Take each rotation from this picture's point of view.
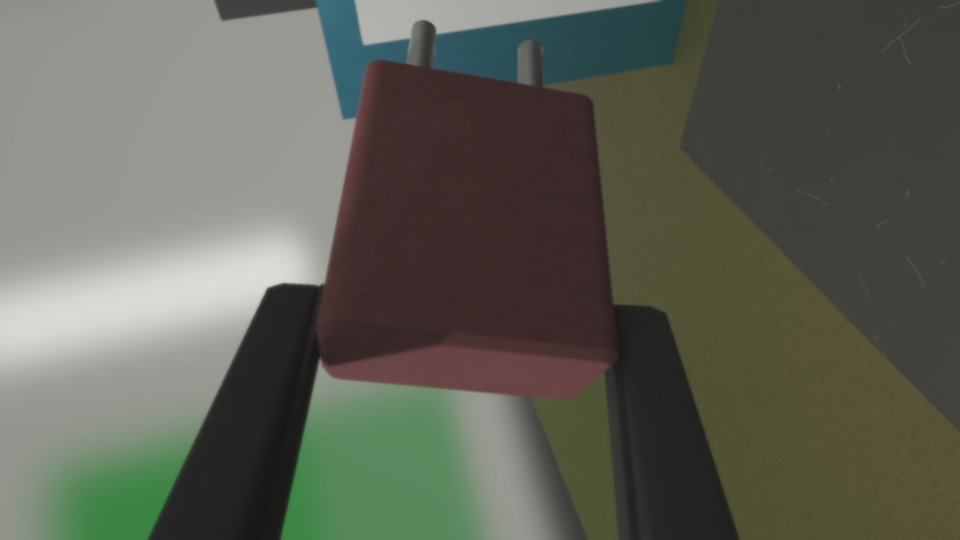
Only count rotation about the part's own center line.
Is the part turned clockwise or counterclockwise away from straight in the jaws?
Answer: Clockwise
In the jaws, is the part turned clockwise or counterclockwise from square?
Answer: Clockwise
